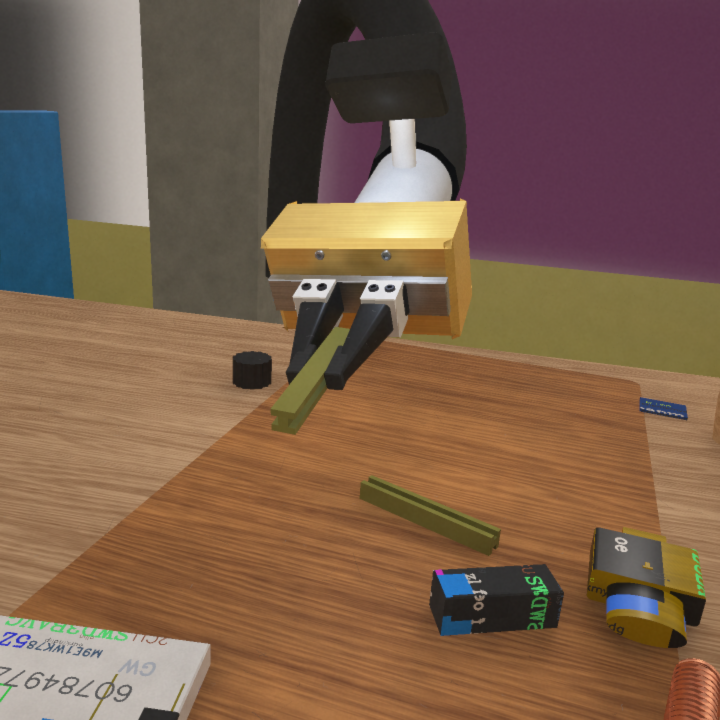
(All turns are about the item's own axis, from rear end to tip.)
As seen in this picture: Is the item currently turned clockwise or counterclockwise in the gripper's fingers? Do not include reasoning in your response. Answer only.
Clockwise
